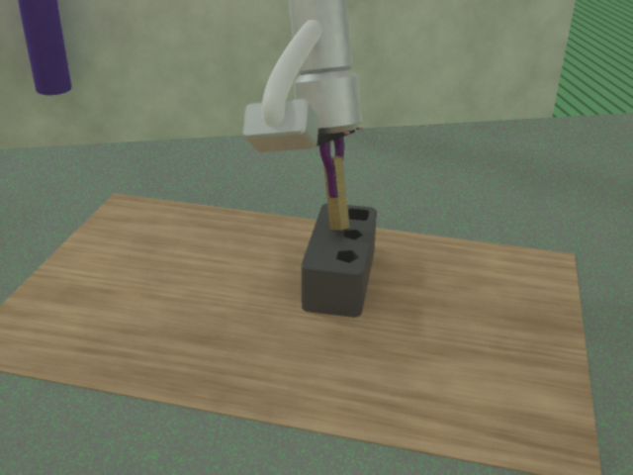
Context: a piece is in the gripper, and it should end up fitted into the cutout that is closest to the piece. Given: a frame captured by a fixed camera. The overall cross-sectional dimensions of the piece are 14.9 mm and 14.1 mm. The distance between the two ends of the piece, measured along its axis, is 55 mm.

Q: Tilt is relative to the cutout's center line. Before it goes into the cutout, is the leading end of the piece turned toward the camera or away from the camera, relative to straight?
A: toward
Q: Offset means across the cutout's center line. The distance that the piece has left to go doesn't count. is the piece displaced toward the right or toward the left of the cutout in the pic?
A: toward the left
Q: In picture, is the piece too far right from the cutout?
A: No
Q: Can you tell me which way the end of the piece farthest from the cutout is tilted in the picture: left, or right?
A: Left
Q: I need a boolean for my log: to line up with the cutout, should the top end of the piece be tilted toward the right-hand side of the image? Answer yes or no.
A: yes
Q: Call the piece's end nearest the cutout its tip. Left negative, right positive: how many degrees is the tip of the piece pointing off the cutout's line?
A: 8°
